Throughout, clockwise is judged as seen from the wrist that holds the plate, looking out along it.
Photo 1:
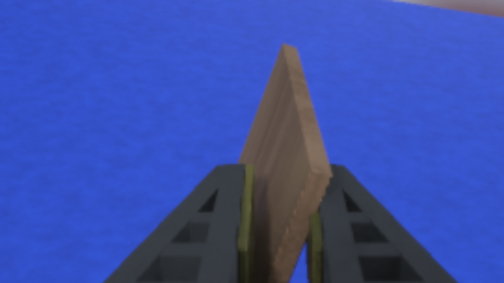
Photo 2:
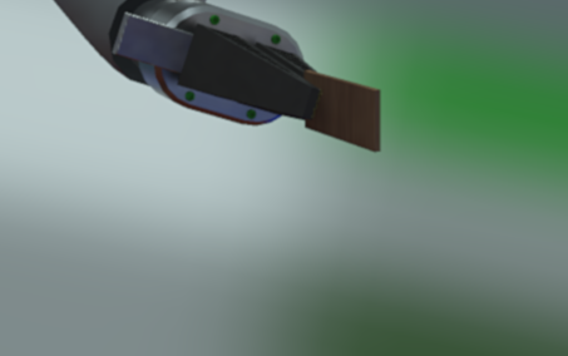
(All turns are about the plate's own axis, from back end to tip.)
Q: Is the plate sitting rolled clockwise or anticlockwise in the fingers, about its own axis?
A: clockwise
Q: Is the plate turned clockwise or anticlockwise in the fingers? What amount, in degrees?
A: clockwise, 20 degrees
